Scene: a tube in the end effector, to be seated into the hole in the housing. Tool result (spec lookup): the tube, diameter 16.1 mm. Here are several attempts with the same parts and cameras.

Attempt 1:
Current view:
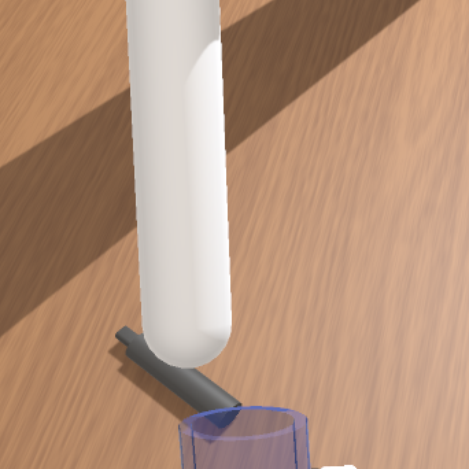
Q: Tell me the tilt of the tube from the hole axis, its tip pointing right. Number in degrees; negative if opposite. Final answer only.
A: -2

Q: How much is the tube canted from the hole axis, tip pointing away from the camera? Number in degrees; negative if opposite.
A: -1

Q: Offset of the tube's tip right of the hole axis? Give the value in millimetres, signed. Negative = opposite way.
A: -9

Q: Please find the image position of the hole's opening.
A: (242, 422)

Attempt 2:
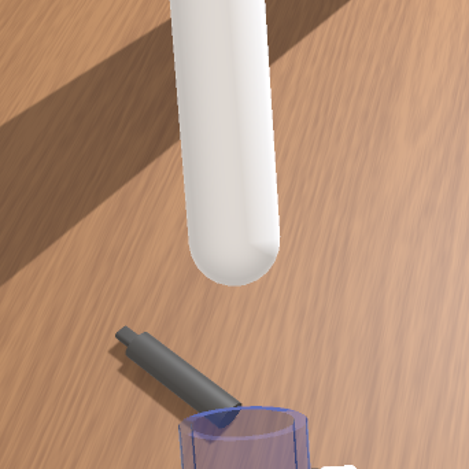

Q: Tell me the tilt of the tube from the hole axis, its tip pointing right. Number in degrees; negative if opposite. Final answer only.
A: 0

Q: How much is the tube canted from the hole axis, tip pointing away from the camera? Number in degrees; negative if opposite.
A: 0

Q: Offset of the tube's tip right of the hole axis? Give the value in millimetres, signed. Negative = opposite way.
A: 1

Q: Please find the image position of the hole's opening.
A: (242, 422)

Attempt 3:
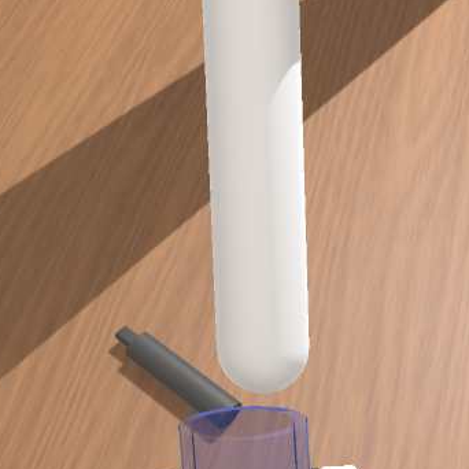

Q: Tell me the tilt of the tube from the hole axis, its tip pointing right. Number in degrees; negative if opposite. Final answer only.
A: -2

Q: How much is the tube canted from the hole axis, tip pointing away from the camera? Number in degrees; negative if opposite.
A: -1

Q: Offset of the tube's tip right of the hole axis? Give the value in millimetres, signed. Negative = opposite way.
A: 4

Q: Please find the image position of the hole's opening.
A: (242, 422)

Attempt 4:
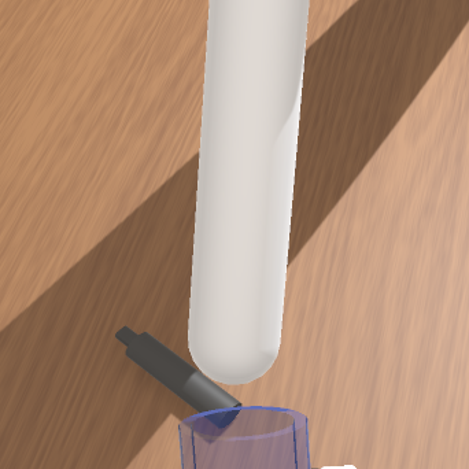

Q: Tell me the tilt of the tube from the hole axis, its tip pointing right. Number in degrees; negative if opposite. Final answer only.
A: -8

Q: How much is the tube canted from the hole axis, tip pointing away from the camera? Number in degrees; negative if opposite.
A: 3

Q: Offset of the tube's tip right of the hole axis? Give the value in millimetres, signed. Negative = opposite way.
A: -2

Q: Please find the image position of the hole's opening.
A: (242, 422)

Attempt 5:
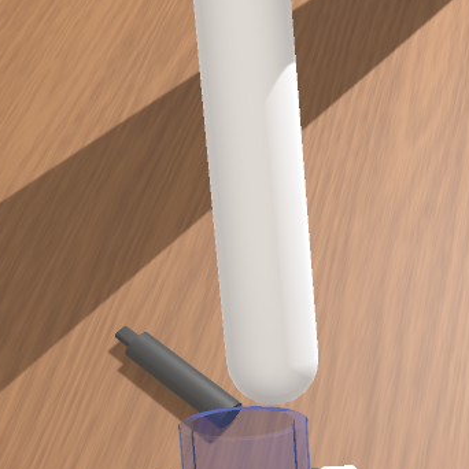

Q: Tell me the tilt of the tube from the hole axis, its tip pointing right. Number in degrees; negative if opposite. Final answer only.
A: 1

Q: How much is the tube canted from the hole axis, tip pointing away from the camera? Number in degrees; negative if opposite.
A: 0

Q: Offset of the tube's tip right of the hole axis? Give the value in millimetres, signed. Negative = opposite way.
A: 6

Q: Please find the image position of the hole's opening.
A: (242, 422)

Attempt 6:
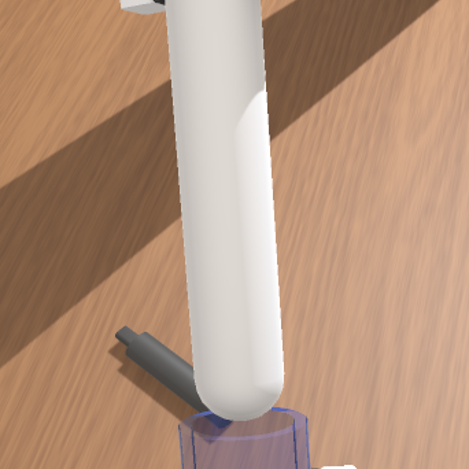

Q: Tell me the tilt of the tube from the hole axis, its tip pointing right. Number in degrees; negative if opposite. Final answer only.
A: 0

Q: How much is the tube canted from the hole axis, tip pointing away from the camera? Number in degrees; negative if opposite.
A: 0

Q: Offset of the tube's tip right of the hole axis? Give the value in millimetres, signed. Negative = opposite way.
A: 0

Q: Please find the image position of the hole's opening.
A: (242, 422)
